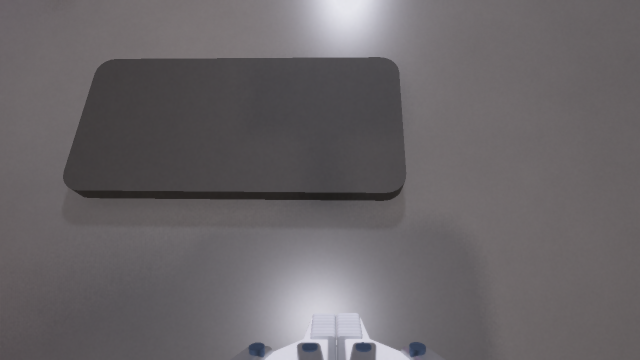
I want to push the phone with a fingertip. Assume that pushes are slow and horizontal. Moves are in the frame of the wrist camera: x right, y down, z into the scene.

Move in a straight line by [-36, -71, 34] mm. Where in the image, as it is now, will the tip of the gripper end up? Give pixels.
[249, 142]

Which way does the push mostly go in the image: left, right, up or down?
up

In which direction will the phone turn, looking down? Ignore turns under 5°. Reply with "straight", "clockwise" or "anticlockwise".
straight
